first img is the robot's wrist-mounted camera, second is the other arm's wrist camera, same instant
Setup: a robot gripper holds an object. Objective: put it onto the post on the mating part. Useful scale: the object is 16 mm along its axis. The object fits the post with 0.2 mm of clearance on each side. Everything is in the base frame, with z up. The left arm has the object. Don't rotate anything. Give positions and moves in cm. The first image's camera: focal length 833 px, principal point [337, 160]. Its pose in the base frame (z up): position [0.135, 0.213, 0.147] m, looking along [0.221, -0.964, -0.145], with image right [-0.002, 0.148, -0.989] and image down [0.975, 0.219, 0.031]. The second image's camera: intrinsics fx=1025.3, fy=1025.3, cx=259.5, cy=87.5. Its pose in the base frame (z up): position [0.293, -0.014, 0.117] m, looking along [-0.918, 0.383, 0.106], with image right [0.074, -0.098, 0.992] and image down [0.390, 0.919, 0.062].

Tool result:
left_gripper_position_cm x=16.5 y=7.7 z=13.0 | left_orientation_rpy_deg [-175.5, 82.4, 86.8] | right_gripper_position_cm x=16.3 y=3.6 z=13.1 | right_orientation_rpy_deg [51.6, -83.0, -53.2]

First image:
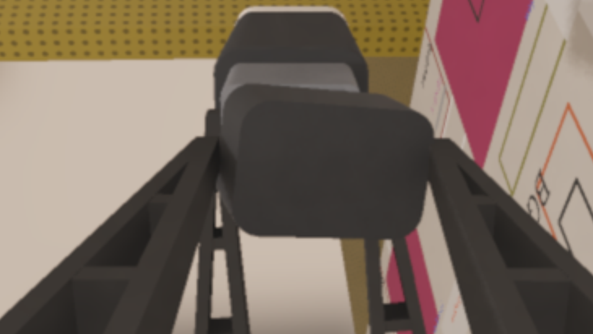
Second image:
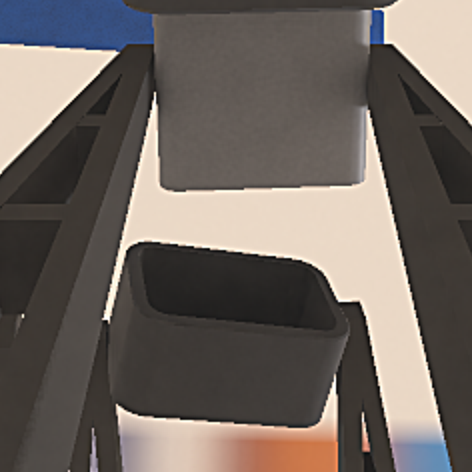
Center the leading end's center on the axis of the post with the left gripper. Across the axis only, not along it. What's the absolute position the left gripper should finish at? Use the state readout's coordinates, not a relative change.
x=16.6 y=7.7 z=13.3
